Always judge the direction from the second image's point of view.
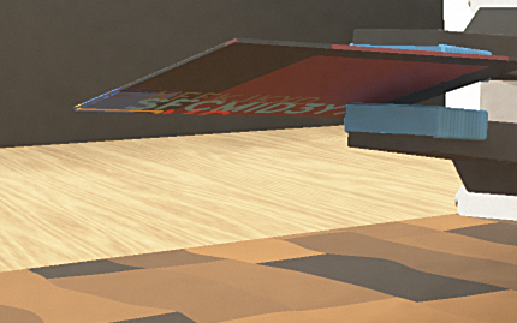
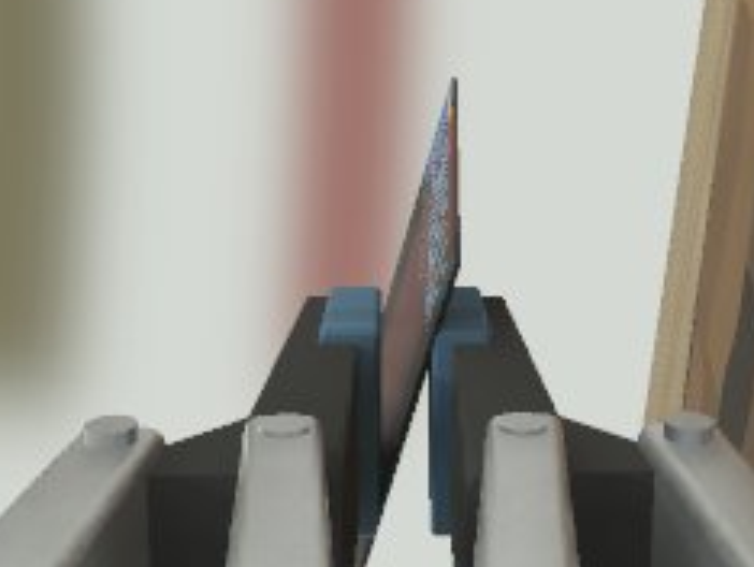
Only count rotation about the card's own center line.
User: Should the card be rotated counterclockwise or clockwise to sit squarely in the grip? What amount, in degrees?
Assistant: Counterclockwise, 15 degrees
